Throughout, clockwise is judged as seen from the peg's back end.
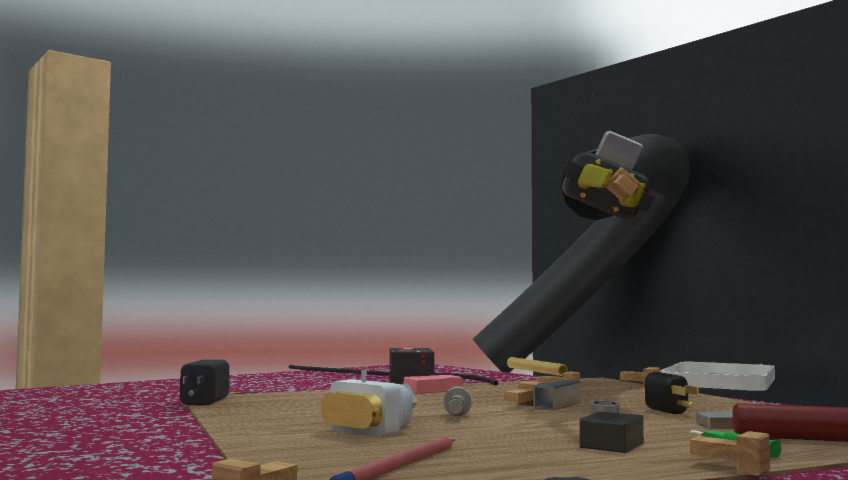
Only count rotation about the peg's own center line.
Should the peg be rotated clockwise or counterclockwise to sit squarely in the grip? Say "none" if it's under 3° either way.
Clockwise
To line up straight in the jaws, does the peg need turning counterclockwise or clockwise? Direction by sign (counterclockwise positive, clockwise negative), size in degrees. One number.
-18
